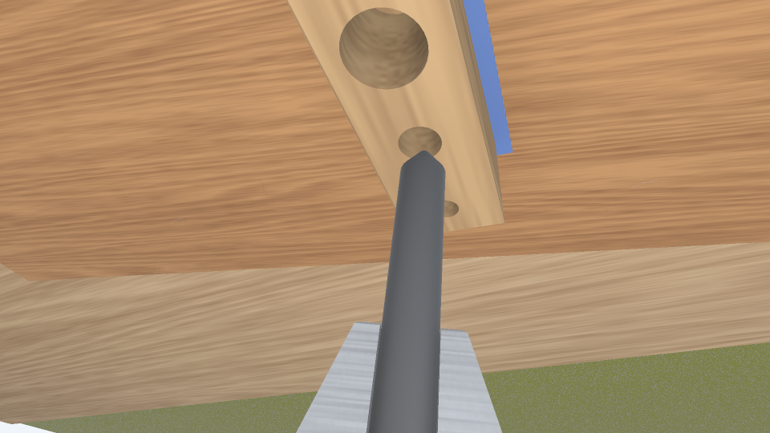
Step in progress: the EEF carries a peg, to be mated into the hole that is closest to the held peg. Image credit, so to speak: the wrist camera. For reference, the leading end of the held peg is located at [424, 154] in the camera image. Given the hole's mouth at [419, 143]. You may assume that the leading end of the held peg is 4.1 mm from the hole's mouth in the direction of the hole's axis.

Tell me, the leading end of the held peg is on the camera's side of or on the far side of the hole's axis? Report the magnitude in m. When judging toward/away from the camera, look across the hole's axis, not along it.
0.0000 m

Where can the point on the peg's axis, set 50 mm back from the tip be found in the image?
[409, 337]

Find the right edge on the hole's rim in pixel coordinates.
[441, 144]

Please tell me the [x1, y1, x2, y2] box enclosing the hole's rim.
[398, 126, 441, 159]

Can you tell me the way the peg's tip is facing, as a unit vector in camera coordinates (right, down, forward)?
[0.10, -0.77, 0.63]

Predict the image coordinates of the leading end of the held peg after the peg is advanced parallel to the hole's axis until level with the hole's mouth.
[424, 143]

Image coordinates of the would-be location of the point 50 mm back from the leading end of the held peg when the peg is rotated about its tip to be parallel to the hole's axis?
[419, 338]

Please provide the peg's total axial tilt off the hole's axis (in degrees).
2°
